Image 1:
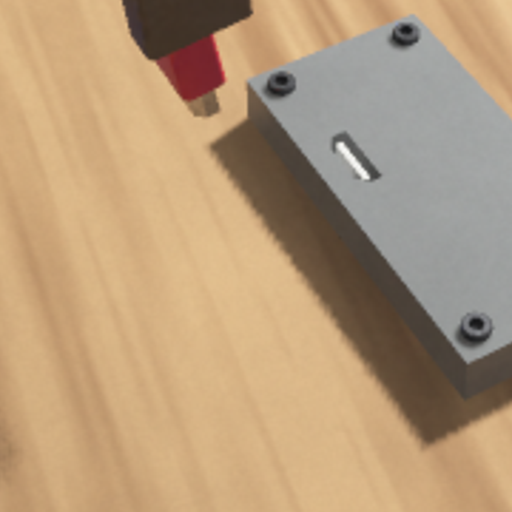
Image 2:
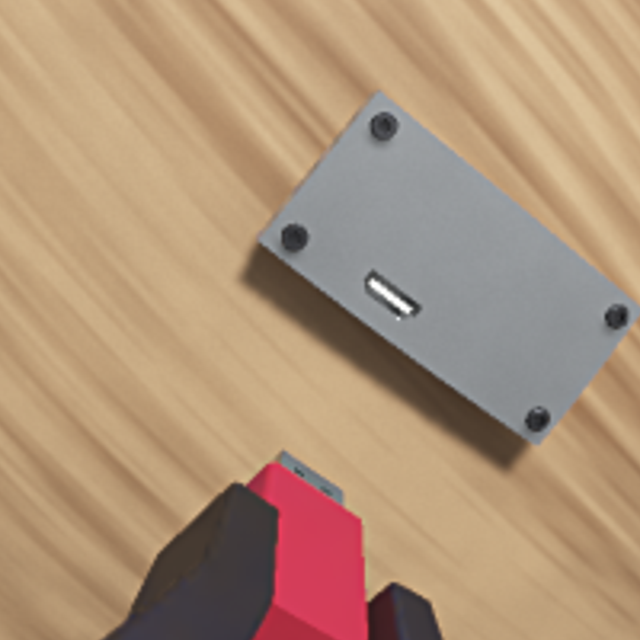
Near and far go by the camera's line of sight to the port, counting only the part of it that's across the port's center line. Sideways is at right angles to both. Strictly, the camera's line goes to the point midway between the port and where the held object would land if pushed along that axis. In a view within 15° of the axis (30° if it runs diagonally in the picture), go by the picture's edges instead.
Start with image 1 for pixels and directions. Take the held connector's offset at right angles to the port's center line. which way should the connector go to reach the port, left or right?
right
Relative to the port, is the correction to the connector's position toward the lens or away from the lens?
Away from the lens
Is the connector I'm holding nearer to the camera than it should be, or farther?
It's nearer than it should be.
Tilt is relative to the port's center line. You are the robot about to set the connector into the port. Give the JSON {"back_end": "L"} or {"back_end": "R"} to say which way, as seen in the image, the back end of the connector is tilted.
{"back_end": "L"}
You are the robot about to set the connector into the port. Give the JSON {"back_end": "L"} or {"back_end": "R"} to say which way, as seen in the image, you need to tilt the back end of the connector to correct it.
{"back_end": "R"}
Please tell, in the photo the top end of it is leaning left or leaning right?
left
